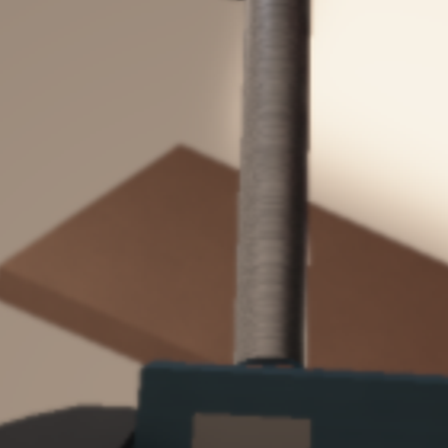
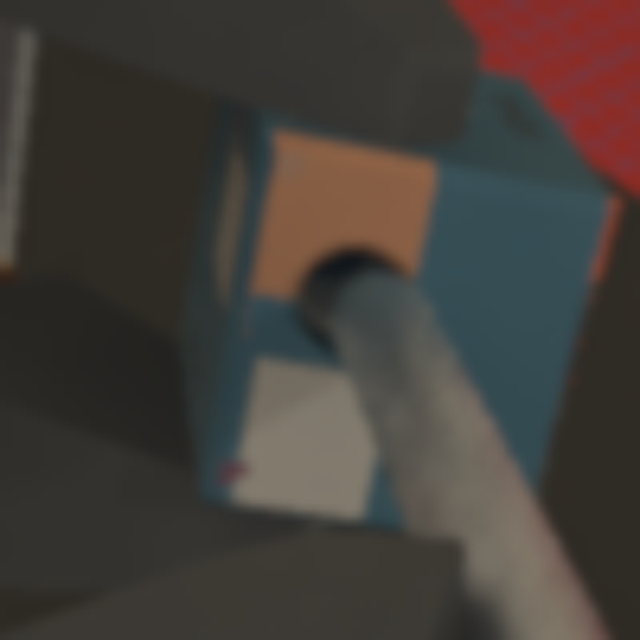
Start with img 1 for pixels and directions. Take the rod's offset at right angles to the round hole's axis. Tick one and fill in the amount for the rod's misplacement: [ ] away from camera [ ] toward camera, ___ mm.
Away from camera, 1.5 mm
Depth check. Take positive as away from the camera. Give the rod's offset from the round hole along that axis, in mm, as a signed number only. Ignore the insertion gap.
+1.5
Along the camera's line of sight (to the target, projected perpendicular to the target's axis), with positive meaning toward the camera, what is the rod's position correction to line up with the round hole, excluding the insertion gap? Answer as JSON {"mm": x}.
{"mm": 1.5}
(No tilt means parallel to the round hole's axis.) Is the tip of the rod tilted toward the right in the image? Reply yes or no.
yes
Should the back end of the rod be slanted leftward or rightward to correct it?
It should be slanted rightward.
